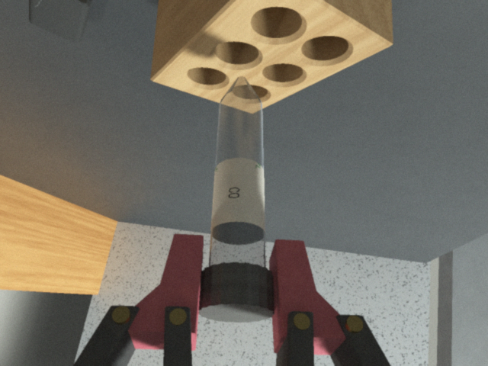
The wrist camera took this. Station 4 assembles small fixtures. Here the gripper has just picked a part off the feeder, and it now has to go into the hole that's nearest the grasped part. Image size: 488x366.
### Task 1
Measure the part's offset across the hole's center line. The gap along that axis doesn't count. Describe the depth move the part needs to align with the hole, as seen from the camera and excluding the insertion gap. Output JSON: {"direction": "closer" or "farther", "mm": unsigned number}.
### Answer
{"direction": "closer", "mm": 2.5}
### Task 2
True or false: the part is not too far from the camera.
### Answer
False
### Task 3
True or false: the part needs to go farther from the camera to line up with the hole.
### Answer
False
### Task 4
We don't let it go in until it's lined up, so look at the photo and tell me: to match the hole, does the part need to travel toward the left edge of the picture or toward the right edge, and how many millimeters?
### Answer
Toward the left edge, 3.0 mm
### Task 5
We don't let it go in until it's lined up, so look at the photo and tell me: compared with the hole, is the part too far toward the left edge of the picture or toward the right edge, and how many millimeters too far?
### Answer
Toward the right edge, 3.0 mm
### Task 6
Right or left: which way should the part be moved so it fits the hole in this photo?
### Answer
left
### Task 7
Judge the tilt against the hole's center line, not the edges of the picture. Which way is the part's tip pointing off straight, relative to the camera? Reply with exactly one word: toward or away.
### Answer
away
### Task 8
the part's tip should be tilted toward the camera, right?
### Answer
yes
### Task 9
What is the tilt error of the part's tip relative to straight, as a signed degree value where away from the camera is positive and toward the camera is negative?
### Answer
+21°
